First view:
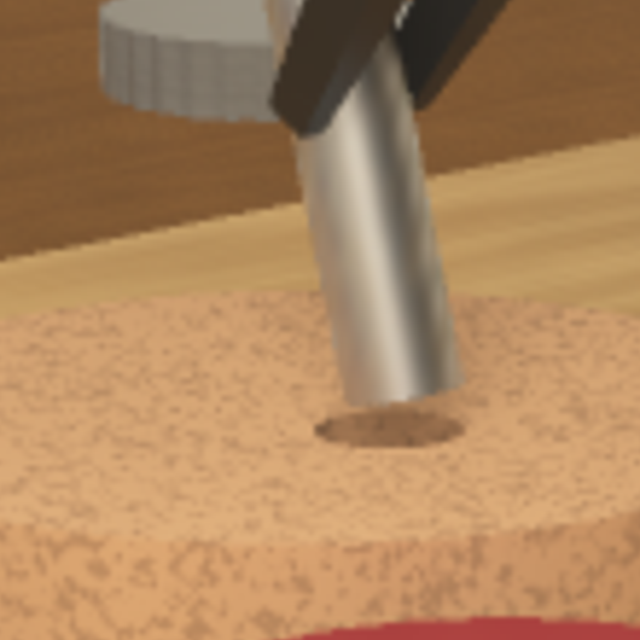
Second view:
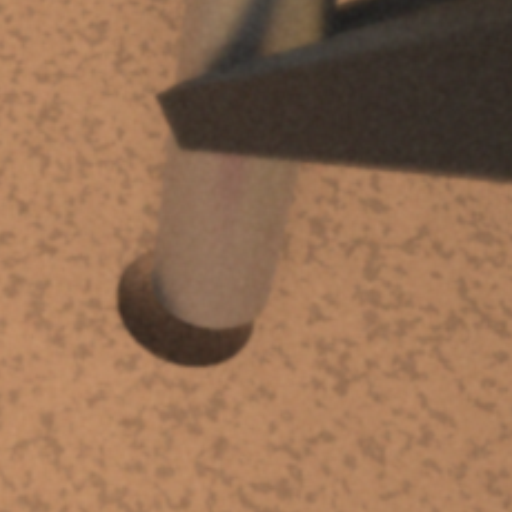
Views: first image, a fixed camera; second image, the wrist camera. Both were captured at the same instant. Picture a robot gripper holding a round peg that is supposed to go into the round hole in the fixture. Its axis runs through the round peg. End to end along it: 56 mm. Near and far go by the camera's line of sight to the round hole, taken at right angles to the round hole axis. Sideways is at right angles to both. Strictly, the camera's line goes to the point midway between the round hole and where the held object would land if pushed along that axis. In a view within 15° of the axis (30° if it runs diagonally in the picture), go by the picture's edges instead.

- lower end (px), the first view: (405, 393)
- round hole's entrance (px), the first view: (389, 429)
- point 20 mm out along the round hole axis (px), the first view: (385, 241)
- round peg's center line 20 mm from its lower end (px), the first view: (367, 203)
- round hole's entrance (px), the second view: (185, 305)
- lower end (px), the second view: (210, 282)
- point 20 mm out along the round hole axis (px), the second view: (235, 214)
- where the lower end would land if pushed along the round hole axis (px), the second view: (202, 296)
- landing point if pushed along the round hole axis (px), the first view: (405, 425)
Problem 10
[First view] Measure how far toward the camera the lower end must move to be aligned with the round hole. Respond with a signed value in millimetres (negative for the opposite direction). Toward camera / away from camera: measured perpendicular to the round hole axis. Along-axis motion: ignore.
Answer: +2
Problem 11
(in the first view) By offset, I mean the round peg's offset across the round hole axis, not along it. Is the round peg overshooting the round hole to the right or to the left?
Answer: right
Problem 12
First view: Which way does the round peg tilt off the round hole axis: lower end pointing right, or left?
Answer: right
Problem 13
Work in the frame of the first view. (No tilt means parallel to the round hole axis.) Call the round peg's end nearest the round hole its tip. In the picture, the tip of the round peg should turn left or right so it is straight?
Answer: left
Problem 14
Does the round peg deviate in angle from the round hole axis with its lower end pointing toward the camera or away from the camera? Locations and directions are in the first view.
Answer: toward
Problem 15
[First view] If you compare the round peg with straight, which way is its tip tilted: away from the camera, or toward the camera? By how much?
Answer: Toward the camera, 8.5 degrees
